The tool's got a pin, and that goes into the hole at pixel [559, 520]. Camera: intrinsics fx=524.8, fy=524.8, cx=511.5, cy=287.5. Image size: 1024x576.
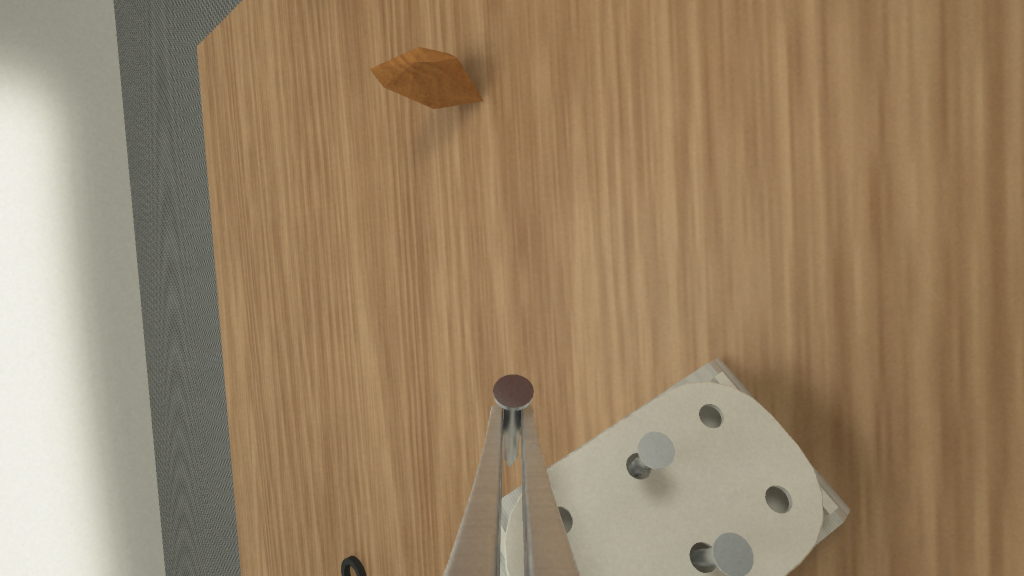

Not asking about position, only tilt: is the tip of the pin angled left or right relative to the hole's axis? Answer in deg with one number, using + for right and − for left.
-2
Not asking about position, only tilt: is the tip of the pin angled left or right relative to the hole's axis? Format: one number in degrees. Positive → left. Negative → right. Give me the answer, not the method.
2
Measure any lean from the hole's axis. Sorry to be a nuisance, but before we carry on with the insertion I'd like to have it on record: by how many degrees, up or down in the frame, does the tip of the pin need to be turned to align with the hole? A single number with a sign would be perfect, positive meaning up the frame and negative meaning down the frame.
+19°
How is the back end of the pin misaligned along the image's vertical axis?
Tilted up
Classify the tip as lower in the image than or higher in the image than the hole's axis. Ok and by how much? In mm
11 mm higher
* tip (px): (509, 466)
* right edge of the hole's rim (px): (573, 520)
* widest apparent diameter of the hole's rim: 29 px
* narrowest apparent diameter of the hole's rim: 26 px
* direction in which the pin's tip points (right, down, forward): [-0.03, 0.74, 0.67]
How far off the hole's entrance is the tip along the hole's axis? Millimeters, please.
Unclear when looking along the axis: roughly 0 to 15 mm. A look from the side would help.
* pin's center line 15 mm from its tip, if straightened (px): (508, 452)
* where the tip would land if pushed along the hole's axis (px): (510, 473)
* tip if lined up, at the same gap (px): (563, 516)
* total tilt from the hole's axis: 19°
